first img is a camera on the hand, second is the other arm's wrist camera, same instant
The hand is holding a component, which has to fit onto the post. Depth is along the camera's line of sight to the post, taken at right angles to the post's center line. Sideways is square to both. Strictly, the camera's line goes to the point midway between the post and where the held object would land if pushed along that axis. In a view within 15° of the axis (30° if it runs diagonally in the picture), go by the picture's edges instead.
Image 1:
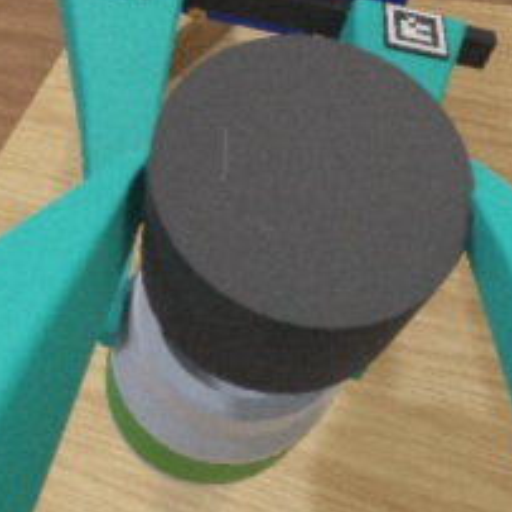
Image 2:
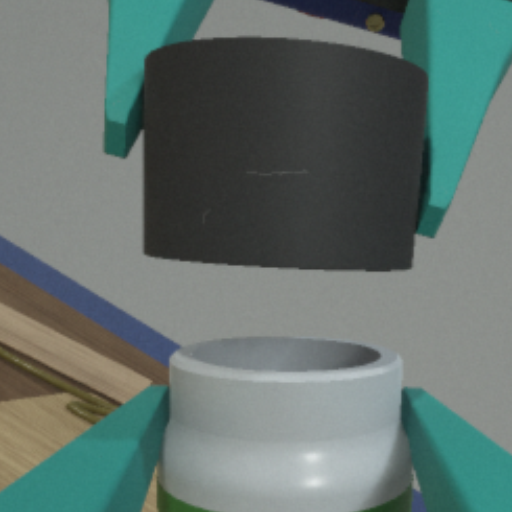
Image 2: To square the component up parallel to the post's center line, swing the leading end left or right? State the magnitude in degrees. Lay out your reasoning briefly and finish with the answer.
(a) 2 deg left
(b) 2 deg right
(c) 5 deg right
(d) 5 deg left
Leading end at (278, 260)
20 mm back along its center line: (284, 135)
If it were straight, that would be at (279, 134)
The difference has a component of 5.2 px right
At about 6.21 px/mm, that's 5.2 / 6.21 = 0.8 mm
Its tail end leans asin(0.8 / 20) = 2° that way, so its leading end points left
So: b
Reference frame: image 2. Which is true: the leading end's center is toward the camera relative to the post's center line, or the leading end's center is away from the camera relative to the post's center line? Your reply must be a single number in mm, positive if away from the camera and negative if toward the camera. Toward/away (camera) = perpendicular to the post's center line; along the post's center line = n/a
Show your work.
Image 2: leading end at (278, 260), post at (286, 352)
Image 1: leading end at (280, 255), post at (251, 301)
Let g be the gap along the axis, d the offset away from image 2's camera, and s the offset to the right in image 2
s ≈ -1.4 mm
In image 2 it looks 15.4 mm out along the axis: 0.98 g + 0.17 d = 15.4
In image 1 it looks 8.5 mm out along the axis: 0.4 g - 0.86 d - 0.33 s = 8.5
Solving: g = 16.0 mm, d = -1.9 mm
So: -1.9
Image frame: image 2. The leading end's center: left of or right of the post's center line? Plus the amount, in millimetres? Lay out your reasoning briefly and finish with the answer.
Leading end at (278, 260), post at (286, 352)
Gap along the axis ≈ 15.9 mm
Pushed straight on, it lands at (278, 354)
Its miss has a component of 8.3 px left
Scale that way ≈ 5.76 px/mm
Offset = 8.3 / 5.76 = 1.4 mm
So: Left, 1.4 mm
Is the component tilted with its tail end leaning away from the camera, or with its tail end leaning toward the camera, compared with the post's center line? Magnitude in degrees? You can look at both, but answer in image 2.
0 deg
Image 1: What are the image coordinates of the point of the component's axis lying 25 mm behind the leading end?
(312, 180)
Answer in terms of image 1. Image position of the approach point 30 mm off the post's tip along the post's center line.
(290, 227)
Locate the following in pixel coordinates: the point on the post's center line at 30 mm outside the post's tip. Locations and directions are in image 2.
(287, 174)
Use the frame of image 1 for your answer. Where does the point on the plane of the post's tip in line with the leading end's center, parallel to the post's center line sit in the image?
(260, 292)
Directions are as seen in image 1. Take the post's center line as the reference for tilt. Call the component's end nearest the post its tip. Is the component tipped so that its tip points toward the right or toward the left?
Its tip points toward the right.
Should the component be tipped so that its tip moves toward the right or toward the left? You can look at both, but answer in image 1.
Its tip should move toward the left.
